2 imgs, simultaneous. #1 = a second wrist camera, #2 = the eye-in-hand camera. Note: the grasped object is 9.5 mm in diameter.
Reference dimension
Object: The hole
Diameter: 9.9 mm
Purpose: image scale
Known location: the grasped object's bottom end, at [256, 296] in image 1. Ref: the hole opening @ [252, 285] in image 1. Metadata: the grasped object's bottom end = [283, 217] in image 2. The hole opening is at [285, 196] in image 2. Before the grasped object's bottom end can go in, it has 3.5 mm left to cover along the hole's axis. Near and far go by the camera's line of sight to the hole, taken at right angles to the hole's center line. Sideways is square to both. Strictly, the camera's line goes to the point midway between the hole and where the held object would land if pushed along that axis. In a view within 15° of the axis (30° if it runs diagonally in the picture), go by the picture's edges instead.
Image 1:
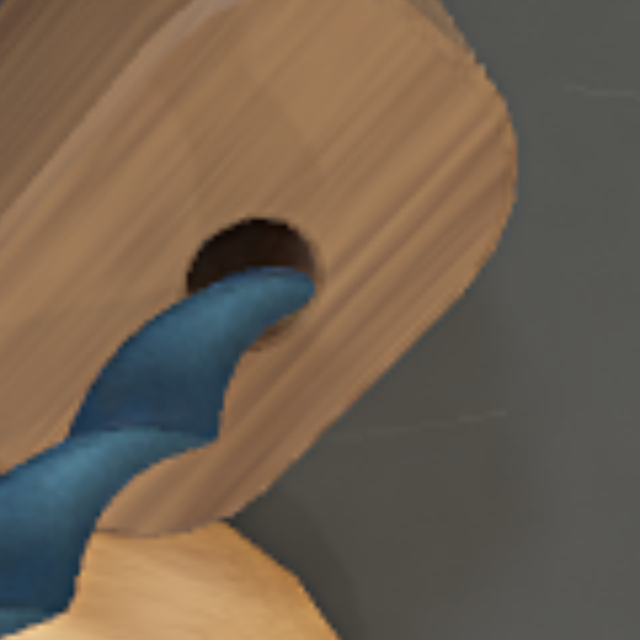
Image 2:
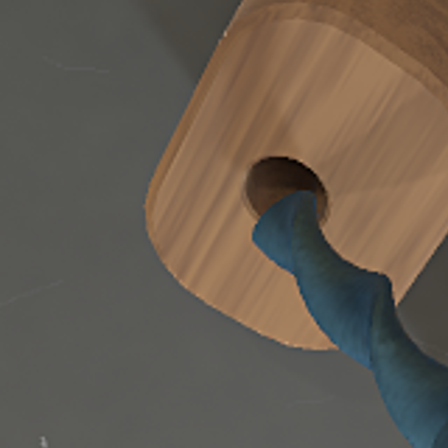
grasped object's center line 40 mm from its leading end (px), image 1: [14, 561]
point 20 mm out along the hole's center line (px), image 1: [299, 409]
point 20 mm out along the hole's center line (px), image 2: [248, 288]
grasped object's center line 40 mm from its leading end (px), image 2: [414, 374]
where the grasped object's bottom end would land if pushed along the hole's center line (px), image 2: [289, 202]
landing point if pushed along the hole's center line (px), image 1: [248, 276]
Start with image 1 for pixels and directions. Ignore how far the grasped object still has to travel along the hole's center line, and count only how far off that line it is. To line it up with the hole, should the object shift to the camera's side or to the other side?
the other side
